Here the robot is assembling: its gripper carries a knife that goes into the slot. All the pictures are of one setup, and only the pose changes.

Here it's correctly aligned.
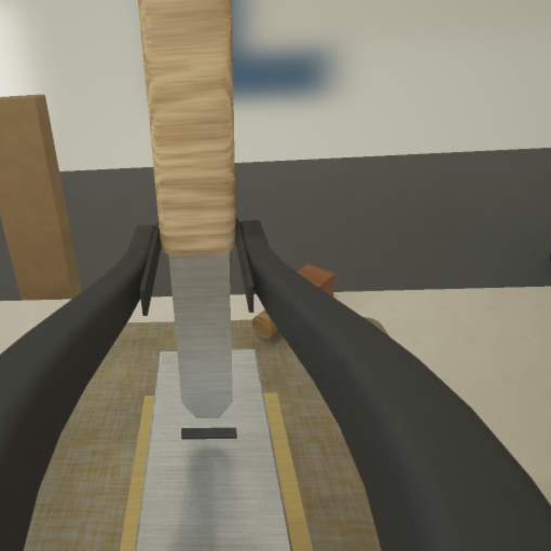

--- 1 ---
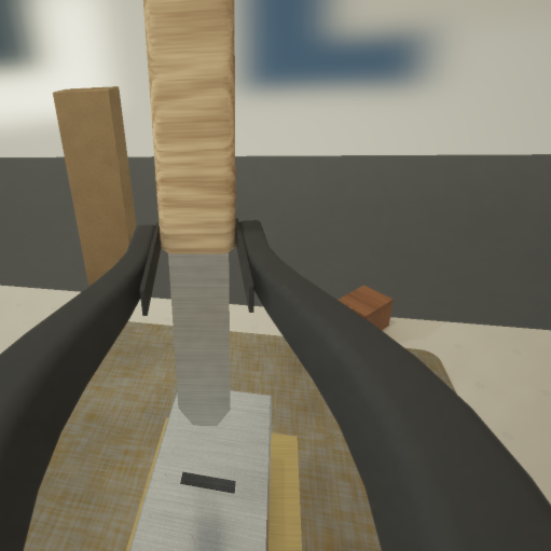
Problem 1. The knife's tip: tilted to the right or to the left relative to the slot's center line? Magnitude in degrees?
1° left

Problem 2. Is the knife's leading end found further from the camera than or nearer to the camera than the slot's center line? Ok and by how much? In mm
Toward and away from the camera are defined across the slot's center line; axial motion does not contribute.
1.9 mm further

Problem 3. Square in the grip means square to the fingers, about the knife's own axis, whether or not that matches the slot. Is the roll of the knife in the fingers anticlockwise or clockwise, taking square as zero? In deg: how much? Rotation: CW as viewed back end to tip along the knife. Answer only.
3° clockwise

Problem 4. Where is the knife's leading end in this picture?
[205, 424]

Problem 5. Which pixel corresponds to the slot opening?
[207, 482]

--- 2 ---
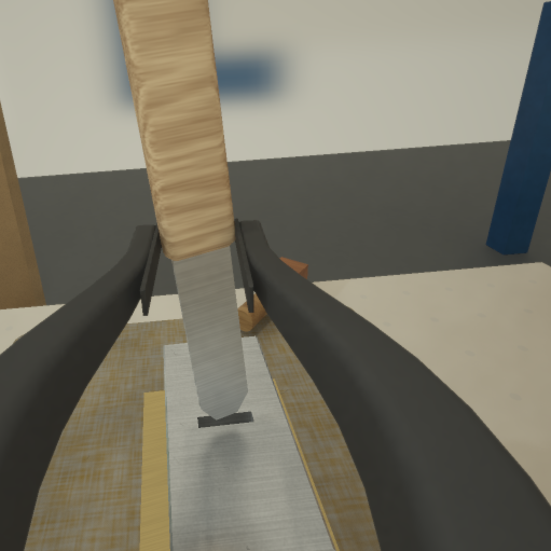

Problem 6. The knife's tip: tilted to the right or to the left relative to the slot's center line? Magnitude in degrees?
5° right

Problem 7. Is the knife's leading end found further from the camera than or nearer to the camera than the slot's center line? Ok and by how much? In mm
2.1 mm nearer

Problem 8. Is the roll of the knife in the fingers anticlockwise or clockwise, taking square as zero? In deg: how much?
19° anticlockwise

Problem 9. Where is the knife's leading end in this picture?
[226, 414]

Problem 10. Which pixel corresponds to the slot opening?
[225, 419]

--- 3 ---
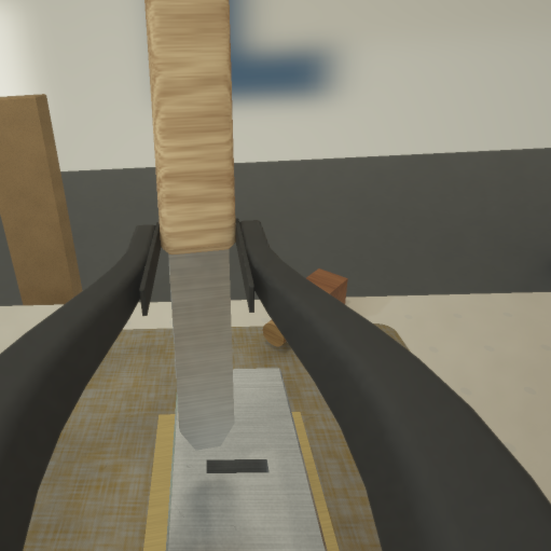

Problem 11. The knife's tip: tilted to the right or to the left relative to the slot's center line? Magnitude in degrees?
0°

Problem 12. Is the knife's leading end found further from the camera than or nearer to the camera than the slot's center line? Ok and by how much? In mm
0.3 mm further

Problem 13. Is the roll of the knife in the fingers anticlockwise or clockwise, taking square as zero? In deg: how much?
11° anticlockwise

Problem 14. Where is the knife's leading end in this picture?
[207, 447]

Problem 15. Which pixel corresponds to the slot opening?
[237, 466]

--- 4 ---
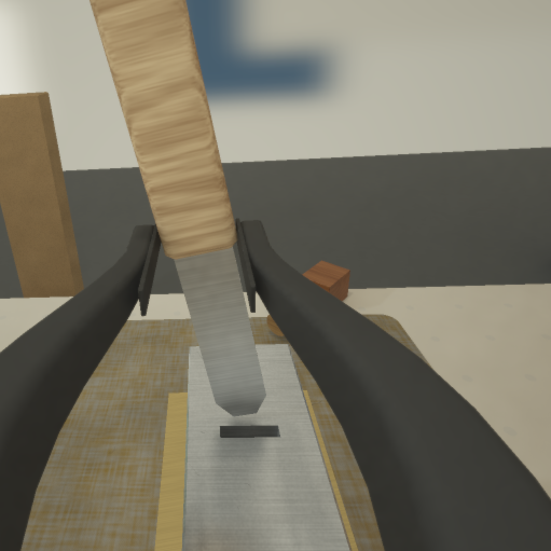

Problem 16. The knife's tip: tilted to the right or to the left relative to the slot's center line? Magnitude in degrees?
10° right

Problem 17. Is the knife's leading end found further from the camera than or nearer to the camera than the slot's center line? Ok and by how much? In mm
5.2 mm further

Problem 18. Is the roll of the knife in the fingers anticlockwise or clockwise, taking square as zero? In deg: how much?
0°

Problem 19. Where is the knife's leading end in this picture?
[244, 413]

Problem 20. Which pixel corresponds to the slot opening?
[249, 431]

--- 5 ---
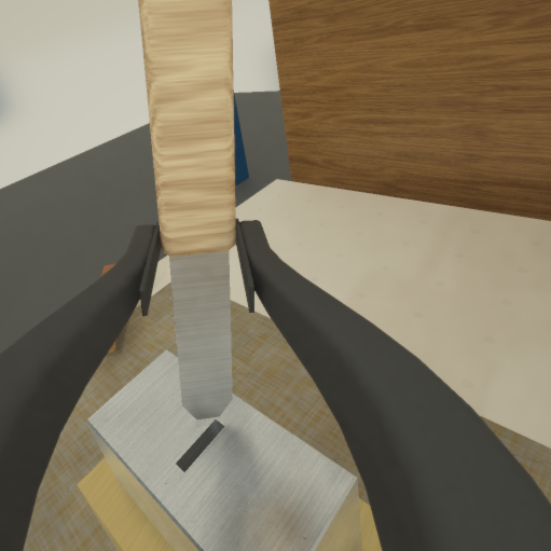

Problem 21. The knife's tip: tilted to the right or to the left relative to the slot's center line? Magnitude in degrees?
11° left

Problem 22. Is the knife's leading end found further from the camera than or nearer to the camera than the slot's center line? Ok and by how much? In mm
5.9 mm further

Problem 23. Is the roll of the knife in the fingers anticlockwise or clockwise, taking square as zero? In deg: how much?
8° anticlockwise

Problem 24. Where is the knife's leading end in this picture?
[208, 417]

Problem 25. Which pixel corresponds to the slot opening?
[200, 444]
